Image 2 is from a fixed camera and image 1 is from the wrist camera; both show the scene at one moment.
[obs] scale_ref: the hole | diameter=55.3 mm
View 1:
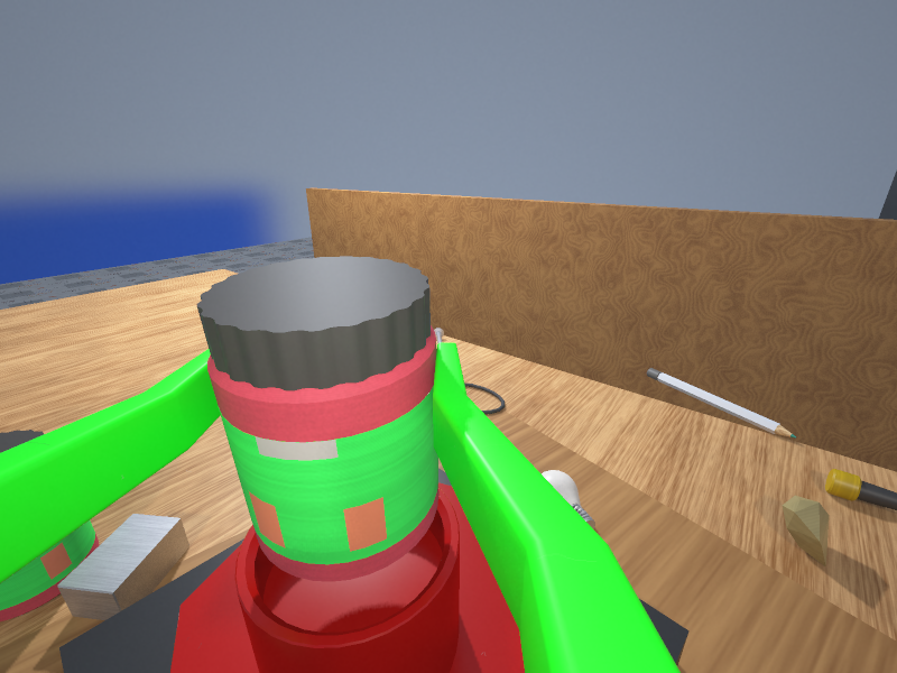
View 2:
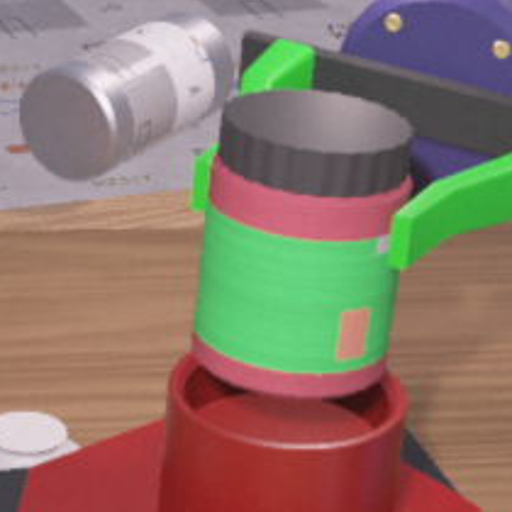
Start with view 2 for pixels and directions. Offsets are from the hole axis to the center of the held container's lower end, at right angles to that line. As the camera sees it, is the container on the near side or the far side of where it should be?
the near side
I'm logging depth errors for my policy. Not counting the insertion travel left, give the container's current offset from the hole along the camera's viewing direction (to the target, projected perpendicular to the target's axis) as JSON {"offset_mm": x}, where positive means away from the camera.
{"offset_mm": -2}
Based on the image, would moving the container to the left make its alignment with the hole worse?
Yes
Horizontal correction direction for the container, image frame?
right
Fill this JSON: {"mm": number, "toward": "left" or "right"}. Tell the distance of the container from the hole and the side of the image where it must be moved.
{"mm": 1, "toward": "right"}
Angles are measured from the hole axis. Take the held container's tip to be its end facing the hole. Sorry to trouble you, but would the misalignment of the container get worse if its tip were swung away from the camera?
No
